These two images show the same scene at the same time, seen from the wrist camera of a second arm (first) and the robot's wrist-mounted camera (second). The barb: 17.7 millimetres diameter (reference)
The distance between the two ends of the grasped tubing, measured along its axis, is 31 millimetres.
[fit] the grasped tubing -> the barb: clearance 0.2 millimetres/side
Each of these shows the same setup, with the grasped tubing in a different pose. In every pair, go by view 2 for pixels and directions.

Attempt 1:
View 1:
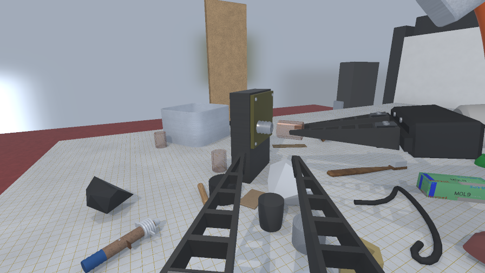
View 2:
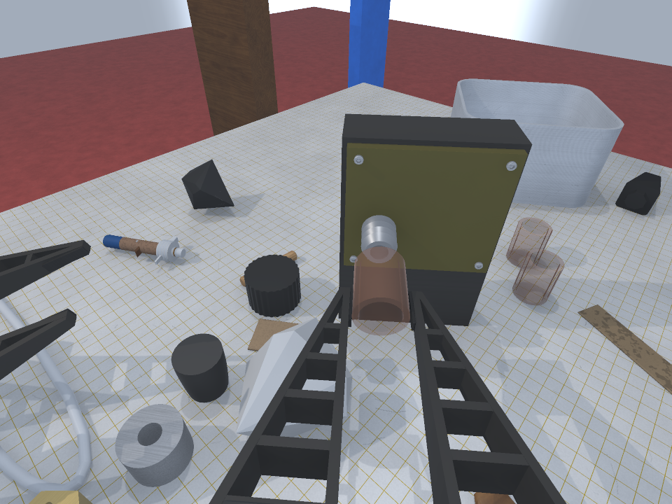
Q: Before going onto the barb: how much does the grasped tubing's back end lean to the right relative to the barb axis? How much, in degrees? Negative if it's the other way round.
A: 0

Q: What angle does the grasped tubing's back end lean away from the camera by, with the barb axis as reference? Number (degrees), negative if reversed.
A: 0

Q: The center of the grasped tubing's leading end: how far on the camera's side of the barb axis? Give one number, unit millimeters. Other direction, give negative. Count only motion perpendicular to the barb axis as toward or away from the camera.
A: 0.0

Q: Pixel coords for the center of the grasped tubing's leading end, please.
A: [379, 265]

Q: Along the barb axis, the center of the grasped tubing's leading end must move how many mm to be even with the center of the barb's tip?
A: 9.4 mm

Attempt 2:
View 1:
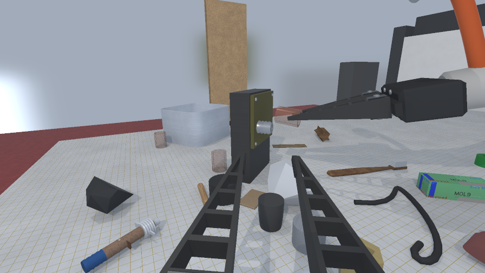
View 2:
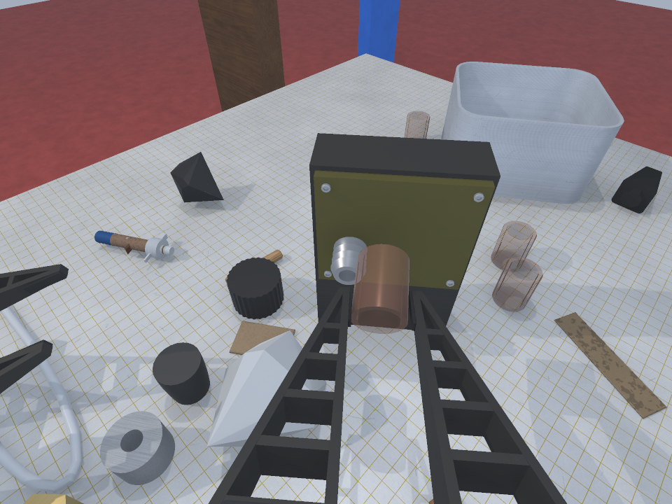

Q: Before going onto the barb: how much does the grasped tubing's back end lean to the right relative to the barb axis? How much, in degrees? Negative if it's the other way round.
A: -2

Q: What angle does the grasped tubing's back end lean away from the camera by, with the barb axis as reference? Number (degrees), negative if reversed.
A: 7

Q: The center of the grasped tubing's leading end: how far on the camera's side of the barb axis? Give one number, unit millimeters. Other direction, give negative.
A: 15.9

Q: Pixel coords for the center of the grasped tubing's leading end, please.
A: [383, 259]

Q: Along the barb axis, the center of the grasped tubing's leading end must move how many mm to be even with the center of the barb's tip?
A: 2.5 mm

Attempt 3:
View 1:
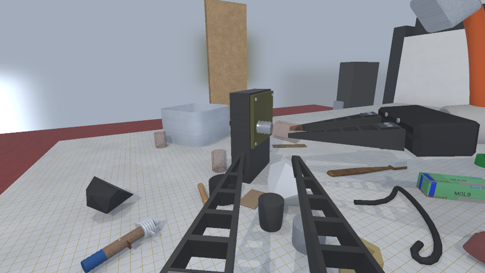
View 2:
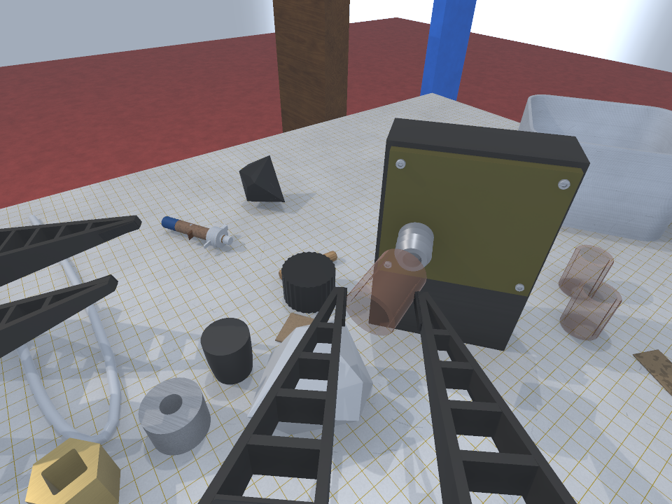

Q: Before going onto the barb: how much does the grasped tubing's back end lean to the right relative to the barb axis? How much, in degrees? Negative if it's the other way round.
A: -19

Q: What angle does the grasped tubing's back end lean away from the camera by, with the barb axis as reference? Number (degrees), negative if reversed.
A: 2

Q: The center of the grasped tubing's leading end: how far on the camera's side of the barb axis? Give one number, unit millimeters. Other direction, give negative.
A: 0.1

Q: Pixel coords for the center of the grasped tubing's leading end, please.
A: [402, 269]

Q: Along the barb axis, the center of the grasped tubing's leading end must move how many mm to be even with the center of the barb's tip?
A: 8.2 mm

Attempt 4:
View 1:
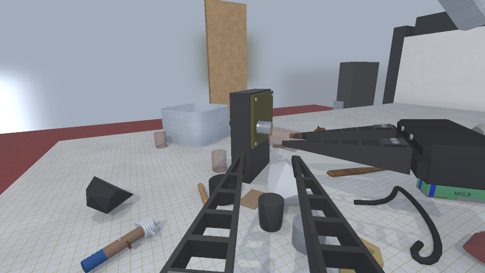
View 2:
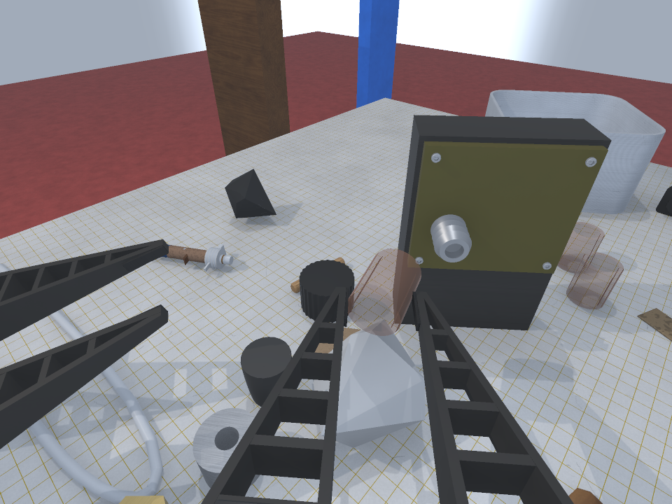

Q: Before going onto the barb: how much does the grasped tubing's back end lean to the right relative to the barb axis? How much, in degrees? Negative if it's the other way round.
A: -20

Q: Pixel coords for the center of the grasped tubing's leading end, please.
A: [396, 269]

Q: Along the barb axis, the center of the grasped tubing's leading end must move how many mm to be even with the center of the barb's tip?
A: 12.1 mm
